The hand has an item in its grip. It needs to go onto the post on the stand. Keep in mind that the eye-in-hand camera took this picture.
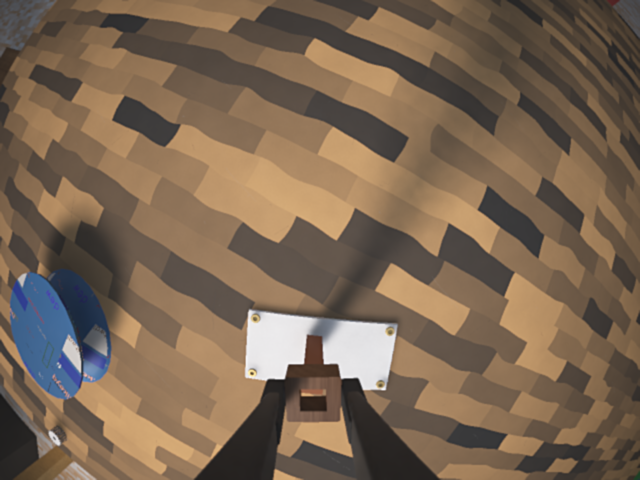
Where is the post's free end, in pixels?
[312, 384]
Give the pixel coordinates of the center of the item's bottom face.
[313, 385]
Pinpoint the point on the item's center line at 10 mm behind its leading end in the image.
[313, 396]
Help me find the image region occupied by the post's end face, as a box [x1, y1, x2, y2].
[300, 374, 324, 394]
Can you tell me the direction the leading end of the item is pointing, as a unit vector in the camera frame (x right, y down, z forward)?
[-0.01, 0.01, 1.00]
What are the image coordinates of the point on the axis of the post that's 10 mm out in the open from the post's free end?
[312, 394]
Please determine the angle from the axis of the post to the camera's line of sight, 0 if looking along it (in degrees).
29°
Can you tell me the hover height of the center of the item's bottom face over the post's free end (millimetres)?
9.3 mm
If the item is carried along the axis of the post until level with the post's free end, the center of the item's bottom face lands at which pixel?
[313, 376]
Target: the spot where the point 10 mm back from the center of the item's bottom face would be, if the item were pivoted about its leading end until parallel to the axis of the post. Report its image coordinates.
[313, 396]
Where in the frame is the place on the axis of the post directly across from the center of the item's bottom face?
[312, 393]
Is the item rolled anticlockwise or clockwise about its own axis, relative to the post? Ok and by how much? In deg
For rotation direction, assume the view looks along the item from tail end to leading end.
anticlockwise, 7°
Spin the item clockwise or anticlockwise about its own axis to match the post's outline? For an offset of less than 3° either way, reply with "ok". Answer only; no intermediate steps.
clockwise
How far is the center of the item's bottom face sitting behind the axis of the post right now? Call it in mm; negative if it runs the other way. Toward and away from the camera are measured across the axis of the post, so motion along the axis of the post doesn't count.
-4.6
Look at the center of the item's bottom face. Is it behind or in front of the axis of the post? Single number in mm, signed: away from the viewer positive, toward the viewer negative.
-4.6
